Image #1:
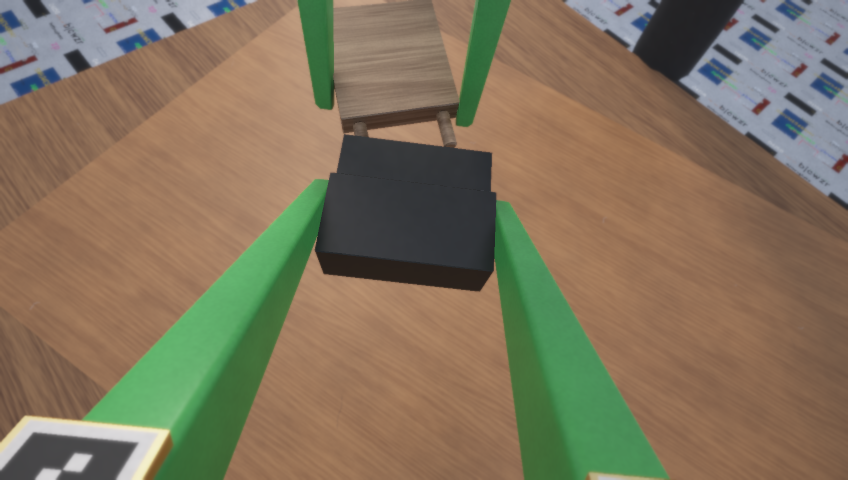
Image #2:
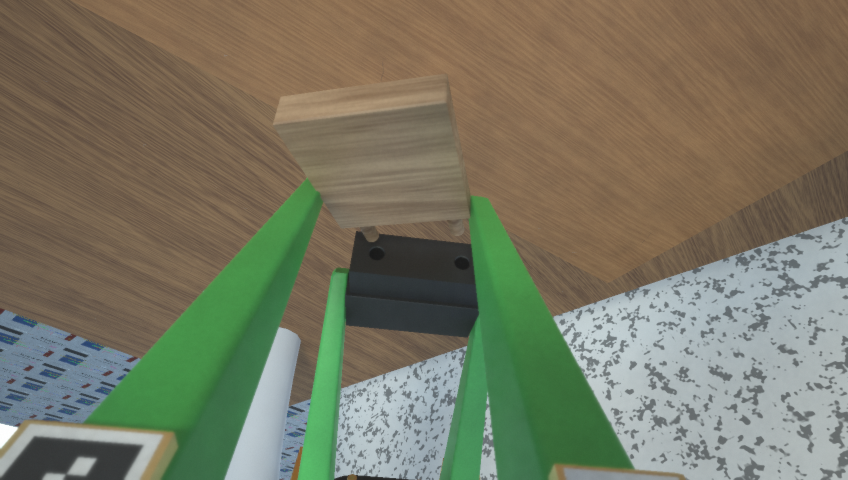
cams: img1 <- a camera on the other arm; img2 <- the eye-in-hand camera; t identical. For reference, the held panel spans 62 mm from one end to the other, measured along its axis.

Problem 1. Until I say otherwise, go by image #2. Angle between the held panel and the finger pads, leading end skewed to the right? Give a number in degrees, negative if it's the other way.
18.1
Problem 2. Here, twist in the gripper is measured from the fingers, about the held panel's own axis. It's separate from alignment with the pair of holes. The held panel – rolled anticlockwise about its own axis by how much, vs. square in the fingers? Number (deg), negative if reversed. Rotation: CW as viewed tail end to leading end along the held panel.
1.5
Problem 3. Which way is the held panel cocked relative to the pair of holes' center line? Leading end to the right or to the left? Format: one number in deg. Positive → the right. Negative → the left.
17.5
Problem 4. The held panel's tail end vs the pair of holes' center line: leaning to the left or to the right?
left
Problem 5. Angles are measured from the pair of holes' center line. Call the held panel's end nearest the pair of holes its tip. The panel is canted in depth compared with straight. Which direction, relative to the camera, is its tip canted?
Away from the camera
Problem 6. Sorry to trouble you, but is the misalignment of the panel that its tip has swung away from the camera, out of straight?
Yes
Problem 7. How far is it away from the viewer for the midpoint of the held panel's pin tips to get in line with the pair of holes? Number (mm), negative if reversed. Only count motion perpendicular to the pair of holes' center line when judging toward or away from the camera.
-5.7
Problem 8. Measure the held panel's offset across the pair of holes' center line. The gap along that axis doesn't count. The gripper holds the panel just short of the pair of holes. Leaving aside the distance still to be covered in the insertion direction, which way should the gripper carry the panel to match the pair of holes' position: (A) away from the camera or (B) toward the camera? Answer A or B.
B
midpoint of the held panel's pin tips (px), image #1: (409, 153)
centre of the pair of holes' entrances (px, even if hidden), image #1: (416, 158)
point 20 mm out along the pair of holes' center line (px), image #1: (422, 110)
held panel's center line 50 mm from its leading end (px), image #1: (382, 38)
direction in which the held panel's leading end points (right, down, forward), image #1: [0.21, 0.93, -0.29]
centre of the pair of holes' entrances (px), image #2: (419, 257)
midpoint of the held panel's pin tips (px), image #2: (414, 234)
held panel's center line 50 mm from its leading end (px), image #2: (372, 134)
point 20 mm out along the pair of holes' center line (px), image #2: (426, 223)
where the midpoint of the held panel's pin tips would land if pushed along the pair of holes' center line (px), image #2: (412, 243)
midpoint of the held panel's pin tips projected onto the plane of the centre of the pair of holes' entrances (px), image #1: (407, 166)
